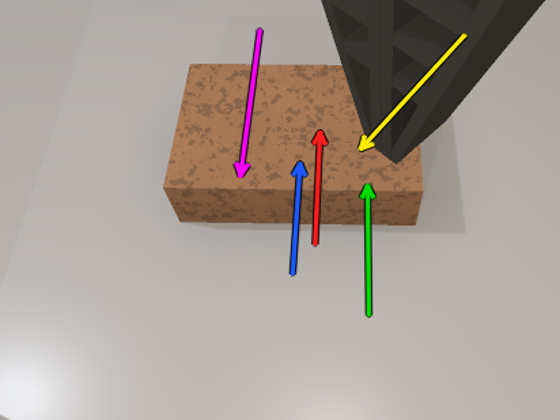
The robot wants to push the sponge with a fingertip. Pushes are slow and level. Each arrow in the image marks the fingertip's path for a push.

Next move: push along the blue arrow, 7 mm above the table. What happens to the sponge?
It slides along with almost no turn.
